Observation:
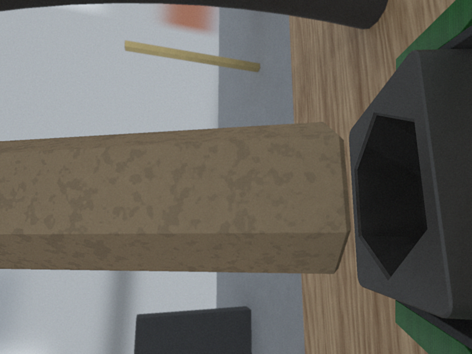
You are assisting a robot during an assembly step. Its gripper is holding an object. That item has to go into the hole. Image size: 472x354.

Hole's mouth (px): x=380, y=190
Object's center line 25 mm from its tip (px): x=238, y=196
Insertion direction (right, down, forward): [1.00, 0.02, -0.09]
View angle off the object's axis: 80°
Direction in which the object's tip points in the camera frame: [0.99, -0.03, -0.14]
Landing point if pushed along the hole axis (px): x=385, y=194
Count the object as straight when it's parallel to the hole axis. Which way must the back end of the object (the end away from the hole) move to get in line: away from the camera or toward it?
Toward it
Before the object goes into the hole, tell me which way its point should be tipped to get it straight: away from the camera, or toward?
Away
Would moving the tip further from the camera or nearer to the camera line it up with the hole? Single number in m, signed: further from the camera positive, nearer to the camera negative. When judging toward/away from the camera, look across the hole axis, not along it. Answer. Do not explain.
+0.0034
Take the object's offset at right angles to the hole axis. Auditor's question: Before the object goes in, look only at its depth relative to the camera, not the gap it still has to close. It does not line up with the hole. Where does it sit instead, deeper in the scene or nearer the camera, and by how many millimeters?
Nearer the camera, 3.4 mm
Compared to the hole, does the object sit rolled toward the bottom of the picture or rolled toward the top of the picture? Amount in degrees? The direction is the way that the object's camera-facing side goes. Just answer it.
3° down
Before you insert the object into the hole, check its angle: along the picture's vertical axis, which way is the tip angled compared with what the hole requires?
Up
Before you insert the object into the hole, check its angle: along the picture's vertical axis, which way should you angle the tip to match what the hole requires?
Down
